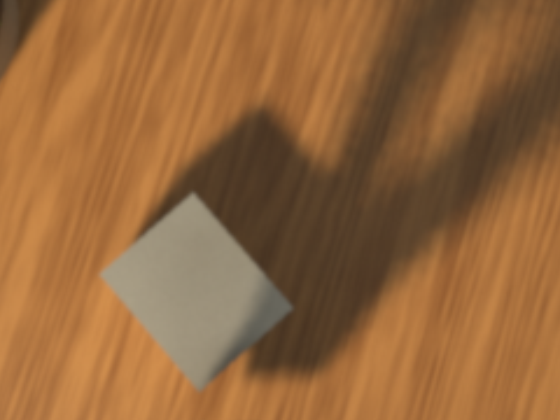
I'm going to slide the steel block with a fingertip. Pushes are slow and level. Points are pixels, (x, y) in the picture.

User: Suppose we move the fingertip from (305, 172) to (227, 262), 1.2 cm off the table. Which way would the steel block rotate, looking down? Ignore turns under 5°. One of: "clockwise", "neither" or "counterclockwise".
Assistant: neither
